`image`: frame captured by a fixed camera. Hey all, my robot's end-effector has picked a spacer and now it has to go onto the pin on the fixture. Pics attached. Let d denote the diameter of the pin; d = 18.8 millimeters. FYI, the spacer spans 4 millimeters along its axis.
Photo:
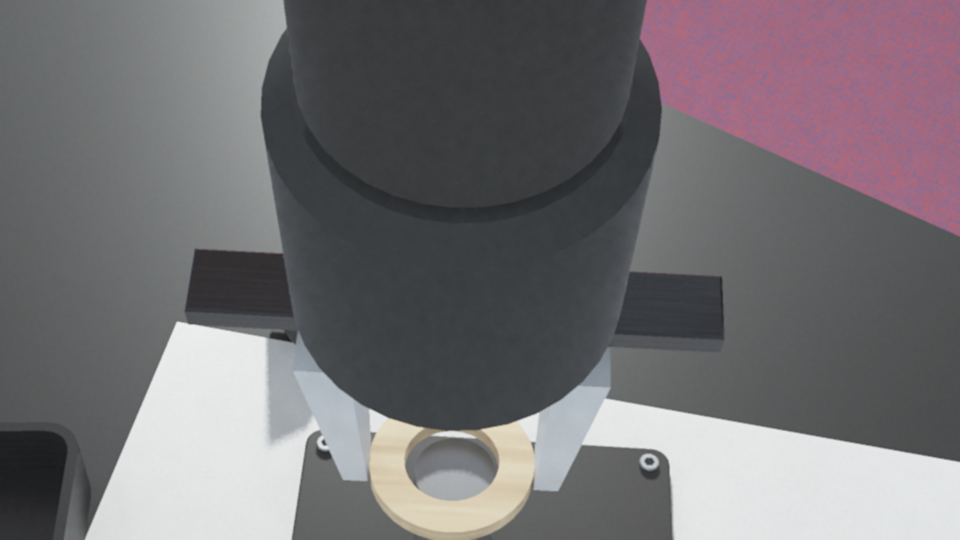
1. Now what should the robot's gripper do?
It's lined up and straight, so guide it straight on.

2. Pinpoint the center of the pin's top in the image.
x=454, y=471

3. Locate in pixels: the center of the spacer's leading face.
x=451, y=470

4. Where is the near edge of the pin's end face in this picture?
x=453, y=506

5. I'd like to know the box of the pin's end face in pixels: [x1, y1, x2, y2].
[414, 438, 495, 506]

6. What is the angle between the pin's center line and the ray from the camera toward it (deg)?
33 degrees

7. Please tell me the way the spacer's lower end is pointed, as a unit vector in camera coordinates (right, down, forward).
[-0.03, 0.65, 0.76]

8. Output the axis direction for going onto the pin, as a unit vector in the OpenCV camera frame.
[-0.03, 0.65, 0.76]

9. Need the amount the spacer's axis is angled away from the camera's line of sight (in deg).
33 degrees

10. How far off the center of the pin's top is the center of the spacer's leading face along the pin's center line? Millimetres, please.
1 mm

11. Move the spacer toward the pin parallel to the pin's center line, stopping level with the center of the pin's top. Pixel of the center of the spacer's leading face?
x=451, y=474
